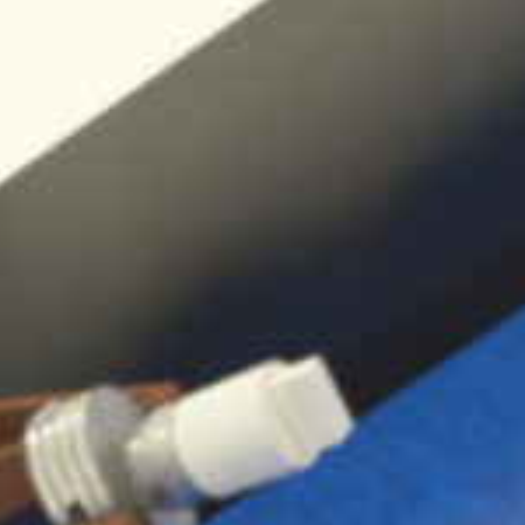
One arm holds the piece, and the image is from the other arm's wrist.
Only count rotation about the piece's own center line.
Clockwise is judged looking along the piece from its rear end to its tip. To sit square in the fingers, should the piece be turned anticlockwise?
no

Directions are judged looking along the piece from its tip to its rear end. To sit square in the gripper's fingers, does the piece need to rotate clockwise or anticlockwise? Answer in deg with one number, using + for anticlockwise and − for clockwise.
19

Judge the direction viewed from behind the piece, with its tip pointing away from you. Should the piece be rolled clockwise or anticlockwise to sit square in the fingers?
clockwise
